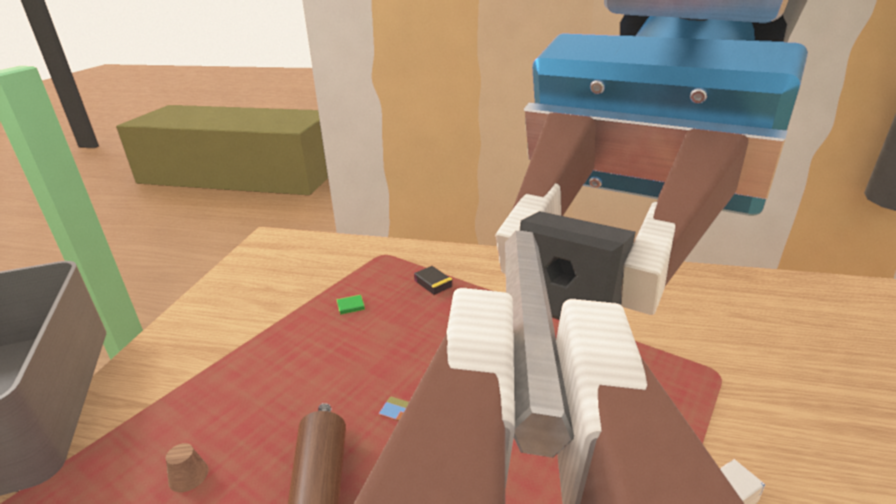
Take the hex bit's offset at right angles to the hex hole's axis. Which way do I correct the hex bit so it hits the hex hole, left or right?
right
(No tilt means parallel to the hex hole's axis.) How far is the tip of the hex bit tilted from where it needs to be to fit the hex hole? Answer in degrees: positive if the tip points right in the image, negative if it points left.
-26.0°
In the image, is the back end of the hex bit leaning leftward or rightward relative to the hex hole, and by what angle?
Rightward, 26.0°
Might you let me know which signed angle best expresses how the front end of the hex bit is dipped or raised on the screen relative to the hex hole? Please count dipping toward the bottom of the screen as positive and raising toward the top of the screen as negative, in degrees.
-3.0°
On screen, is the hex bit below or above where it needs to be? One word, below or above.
above
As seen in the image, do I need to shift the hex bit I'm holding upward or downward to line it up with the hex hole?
downward
